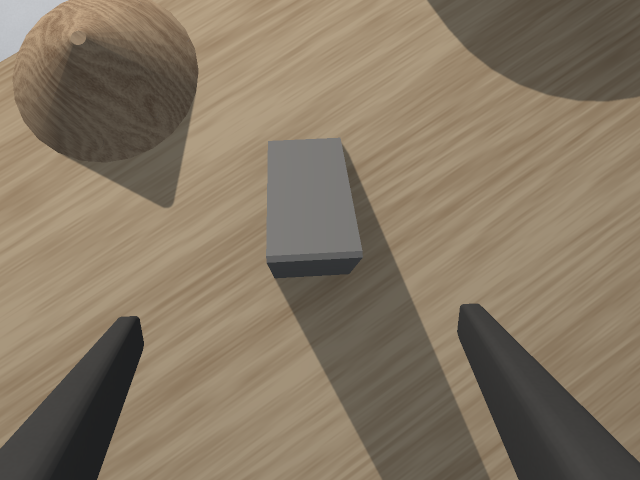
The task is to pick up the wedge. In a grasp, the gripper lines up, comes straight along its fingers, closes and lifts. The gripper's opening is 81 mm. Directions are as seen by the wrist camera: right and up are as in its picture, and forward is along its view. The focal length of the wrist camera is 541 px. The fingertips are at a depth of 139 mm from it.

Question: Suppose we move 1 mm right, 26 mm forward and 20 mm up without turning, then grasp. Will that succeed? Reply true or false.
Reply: true
